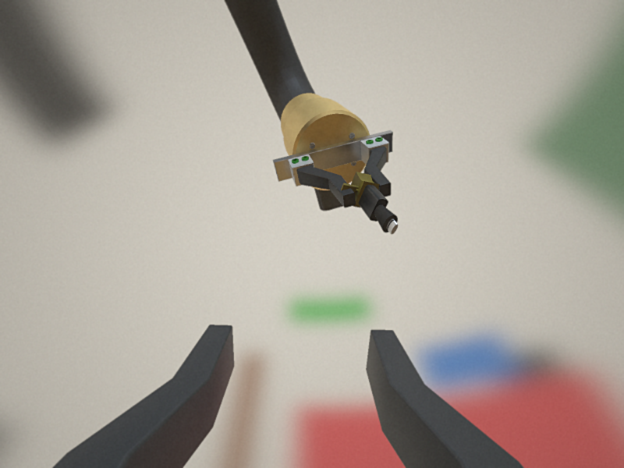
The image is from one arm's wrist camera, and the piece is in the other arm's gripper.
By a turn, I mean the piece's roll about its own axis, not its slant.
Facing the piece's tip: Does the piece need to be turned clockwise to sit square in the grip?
No
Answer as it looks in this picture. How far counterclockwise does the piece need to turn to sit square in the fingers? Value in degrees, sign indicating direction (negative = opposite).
27
